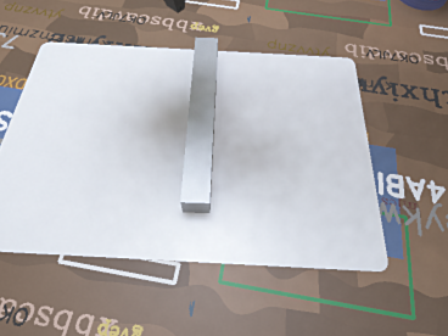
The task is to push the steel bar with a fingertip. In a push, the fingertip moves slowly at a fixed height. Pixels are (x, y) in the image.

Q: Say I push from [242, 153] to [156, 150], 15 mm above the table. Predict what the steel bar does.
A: It slides, and turns clockwise by about 35° (seen from above).

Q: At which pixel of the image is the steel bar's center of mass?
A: [202, 116]
